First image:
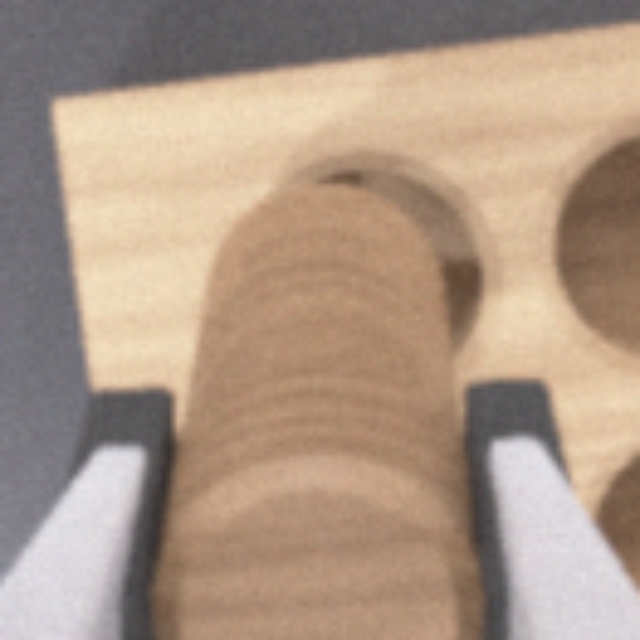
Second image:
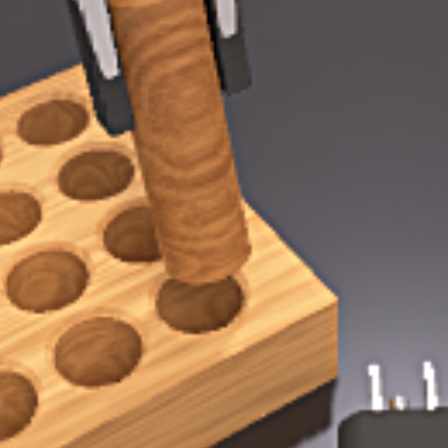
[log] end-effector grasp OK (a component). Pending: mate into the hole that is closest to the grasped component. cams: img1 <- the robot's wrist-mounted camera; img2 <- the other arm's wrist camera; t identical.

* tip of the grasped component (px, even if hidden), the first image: (324, 292)
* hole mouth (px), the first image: (366, 286)
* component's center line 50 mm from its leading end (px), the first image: (320, 490)
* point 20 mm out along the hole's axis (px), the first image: (361, 303)
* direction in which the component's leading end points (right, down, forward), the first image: [0.02, -0.30, 0.95]
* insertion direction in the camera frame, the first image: [0.06, -0.09, 0.99]
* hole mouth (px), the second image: (198, 295)
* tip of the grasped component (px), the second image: (209, 262)
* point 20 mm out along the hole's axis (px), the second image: (191, 235)
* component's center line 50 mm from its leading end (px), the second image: (167, 75)
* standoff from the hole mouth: 9.6 mm
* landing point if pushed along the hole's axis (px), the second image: (212, 290)
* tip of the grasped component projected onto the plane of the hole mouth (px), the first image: (329, 284)
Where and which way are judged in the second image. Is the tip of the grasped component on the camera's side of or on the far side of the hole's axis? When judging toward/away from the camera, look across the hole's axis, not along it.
far side
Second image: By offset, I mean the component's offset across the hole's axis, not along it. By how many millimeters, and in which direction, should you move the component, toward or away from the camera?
1.0 mm toward the camera
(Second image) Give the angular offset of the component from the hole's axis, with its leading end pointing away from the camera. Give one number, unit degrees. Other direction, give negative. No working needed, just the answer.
-11
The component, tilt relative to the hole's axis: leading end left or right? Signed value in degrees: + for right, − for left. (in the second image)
+6
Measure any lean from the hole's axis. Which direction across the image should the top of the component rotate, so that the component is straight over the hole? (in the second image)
Right
